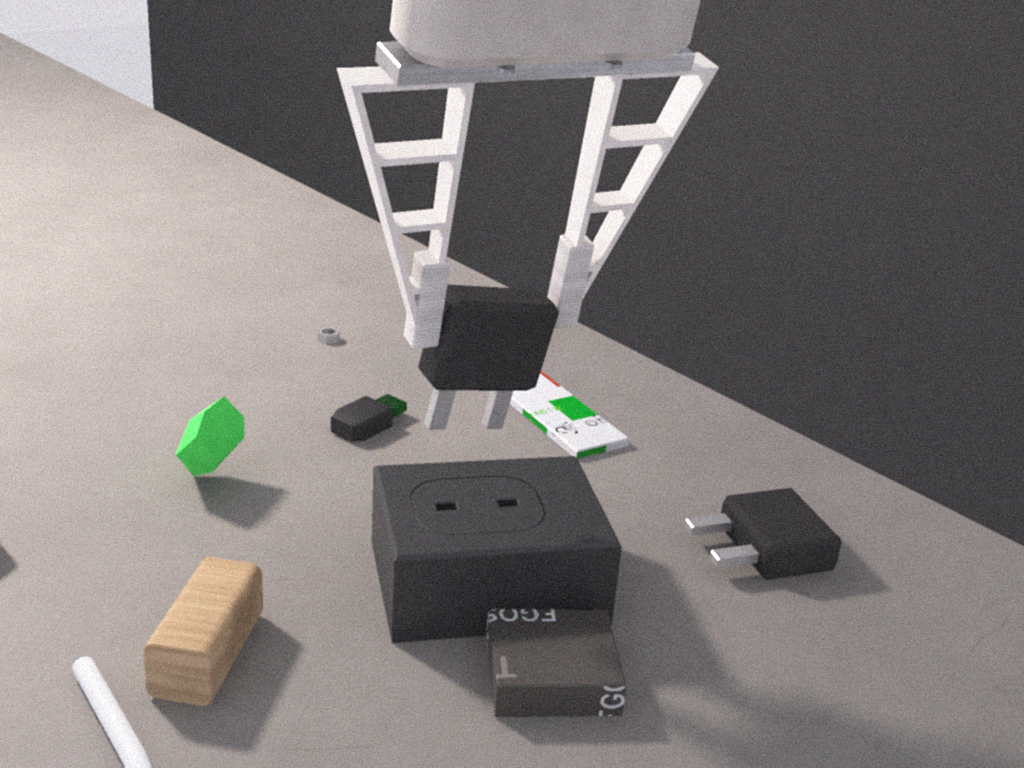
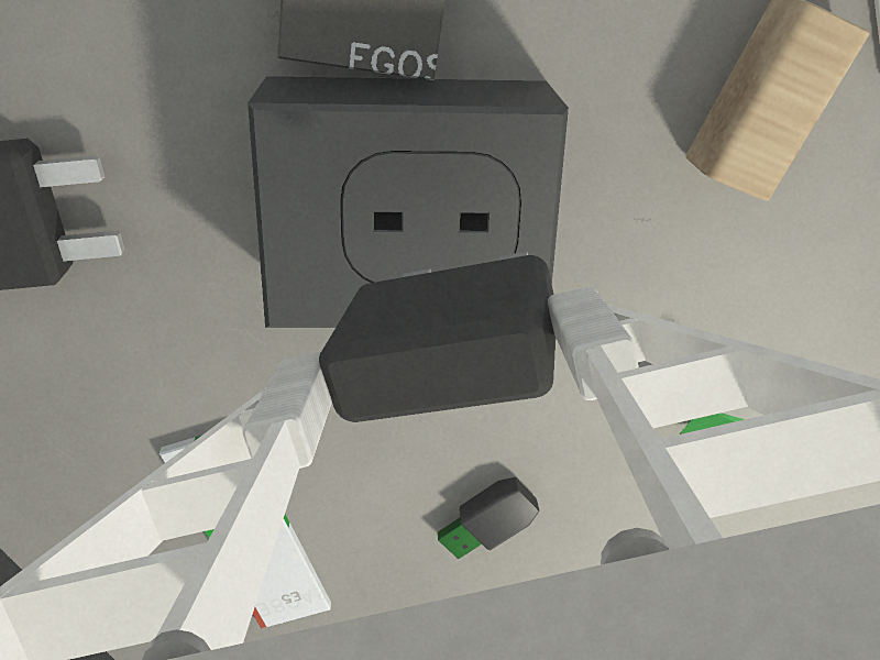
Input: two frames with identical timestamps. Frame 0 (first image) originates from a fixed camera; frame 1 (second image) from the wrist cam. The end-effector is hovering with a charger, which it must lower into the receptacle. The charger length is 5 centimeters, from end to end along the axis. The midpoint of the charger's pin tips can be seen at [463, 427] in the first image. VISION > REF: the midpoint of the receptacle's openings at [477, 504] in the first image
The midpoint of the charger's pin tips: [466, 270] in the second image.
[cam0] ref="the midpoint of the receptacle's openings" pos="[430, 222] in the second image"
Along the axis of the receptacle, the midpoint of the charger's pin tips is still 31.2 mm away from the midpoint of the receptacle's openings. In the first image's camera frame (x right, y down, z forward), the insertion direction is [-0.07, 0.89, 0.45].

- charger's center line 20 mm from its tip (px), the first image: [478, 375]
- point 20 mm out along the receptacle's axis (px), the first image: [480, 454]
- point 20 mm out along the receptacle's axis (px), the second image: [434, 251]
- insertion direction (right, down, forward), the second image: [-0.05, -0.46, 0.89]
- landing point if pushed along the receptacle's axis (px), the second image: [457, 222]
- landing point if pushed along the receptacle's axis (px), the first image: [458, 505]
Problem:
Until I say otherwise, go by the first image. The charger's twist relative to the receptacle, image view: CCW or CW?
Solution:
CCW
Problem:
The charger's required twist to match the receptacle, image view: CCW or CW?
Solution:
CW
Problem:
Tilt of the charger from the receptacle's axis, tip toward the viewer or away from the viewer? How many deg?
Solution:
1 degree toward
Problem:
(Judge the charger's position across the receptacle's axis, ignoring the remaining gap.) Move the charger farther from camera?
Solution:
Yes
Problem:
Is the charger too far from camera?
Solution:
No
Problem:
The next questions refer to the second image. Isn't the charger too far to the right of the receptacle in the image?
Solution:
Yes
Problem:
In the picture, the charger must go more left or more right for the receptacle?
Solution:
More left
